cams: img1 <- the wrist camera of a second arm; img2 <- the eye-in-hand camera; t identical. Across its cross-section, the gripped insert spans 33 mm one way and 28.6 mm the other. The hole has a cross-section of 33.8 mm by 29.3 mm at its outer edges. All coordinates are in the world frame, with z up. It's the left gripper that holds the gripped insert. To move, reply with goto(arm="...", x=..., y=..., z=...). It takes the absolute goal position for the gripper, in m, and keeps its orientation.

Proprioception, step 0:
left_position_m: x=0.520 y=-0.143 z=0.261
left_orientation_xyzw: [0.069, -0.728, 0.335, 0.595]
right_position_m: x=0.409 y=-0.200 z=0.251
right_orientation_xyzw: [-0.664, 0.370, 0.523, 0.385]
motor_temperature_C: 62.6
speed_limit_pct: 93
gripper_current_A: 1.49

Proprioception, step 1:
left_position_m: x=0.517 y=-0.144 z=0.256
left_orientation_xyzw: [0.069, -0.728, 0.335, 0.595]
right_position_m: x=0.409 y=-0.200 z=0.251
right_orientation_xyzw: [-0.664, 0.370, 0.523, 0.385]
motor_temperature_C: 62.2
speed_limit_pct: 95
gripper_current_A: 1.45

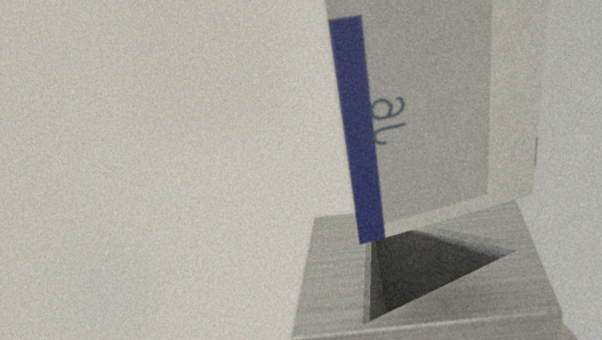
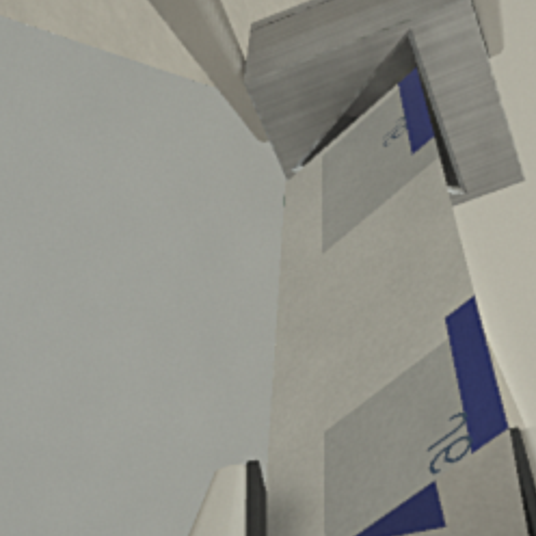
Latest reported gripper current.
1.45 A
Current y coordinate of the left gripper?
-0.144
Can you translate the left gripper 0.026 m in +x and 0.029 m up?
goto(arm="left", x=0.543, y=-0.144, z=0.285)
